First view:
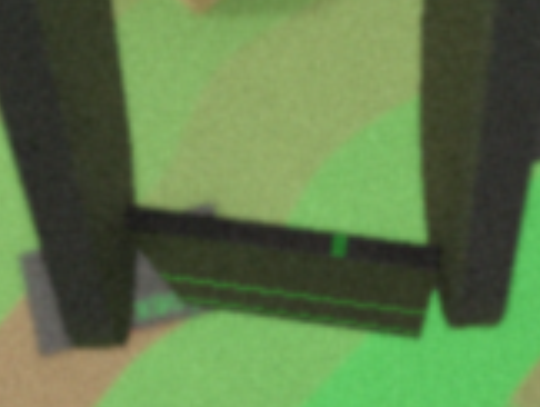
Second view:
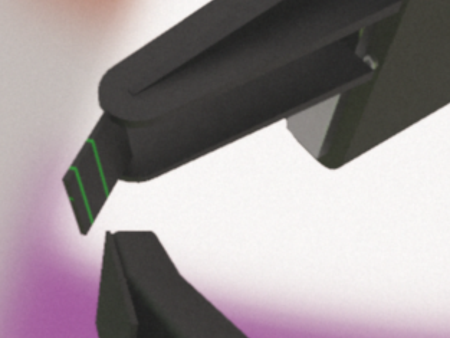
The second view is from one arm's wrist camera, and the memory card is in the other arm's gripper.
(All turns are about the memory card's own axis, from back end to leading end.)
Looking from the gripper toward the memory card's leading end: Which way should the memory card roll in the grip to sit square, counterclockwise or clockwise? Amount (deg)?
12° counterclockwise
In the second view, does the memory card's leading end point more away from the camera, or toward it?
toward
